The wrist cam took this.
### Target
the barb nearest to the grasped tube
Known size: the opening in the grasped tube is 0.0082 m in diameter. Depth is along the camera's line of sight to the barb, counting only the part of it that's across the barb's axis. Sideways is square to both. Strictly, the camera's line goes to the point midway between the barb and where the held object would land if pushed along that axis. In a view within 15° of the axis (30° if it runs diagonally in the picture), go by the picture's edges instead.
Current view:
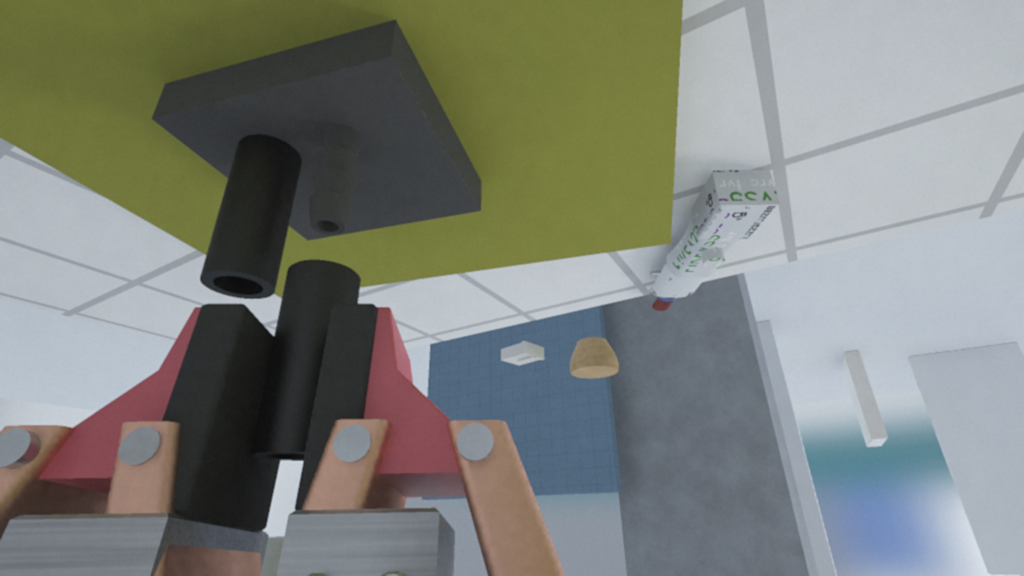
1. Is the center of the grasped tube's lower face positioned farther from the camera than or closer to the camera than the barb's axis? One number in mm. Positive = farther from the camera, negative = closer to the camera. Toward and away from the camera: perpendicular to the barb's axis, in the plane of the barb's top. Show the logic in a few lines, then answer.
Leading end at (325, 275), barb at (327, 226)
Gap along the axis ≈ 9.5 mm
Pushed straight on, it lands at (332, 229)
Its miss has a component of 2.4 px farther from the camera
Scale that way ≈ 2.73 px/mm
Offset = 2.4 / 2.73 = 0.9 mm
So: 0.9
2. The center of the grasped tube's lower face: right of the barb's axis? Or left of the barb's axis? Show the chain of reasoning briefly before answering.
Leading end at (325, 275), barb at (327, 226)
Gap along the axis ≈ 9.5 mm
Pushed straight on, it lands at (332, 229)
Its miss has a component of 5.5 px right
Scale that way ≈ 5.79 px/mm
Offset = 5.5 / 5.79 = 0.9 mm
So: right
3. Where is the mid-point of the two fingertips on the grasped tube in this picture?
(315, 337)
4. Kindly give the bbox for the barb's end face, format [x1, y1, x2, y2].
[309, 217, 344, 234]
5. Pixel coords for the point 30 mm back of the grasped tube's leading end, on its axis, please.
(296, 451)
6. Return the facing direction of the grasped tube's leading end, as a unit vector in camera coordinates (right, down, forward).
[-0.02, -0.91, 0.42]
